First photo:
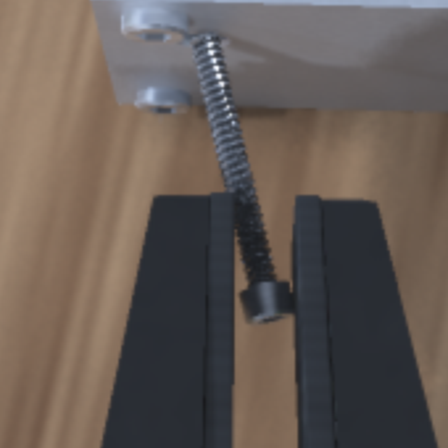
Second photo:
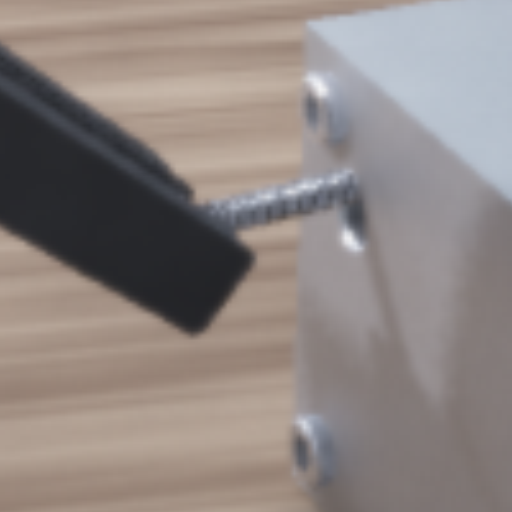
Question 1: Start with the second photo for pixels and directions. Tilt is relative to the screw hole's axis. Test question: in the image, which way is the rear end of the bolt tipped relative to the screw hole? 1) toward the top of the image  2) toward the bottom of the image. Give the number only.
2

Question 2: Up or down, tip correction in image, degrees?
Down 3°

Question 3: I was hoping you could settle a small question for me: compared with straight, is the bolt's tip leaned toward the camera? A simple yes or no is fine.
No

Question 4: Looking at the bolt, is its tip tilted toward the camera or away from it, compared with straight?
away

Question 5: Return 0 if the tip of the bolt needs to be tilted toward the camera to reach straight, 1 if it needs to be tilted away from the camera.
0

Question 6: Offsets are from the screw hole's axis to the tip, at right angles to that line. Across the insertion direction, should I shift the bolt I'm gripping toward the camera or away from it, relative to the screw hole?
I should shift it away from the camera.

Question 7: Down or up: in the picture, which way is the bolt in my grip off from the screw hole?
up

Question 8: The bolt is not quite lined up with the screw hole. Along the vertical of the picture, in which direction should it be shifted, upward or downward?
Downward
